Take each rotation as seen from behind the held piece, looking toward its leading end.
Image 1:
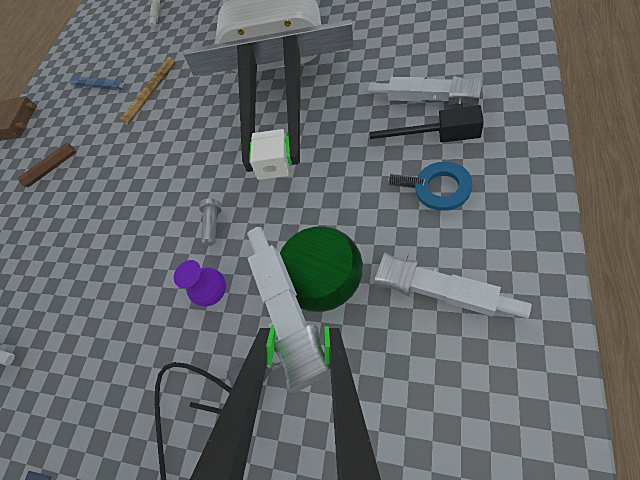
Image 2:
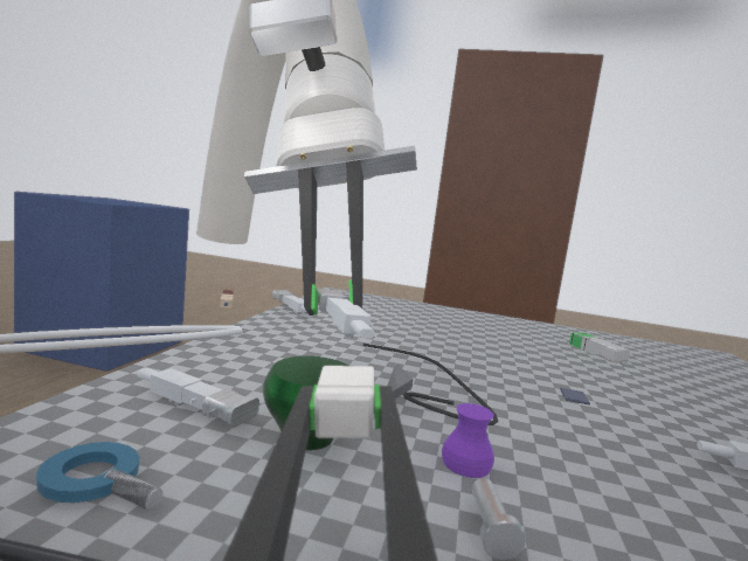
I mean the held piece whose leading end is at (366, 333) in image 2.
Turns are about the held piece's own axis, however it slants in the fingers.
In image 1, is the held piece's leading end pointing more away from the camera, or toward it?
Away
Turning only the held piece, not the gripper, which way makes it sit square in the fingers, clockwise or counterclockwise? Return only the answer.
Clockwise
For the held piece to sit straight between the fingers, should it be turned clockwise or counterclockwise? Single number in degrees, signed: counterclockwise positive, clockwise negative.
-18
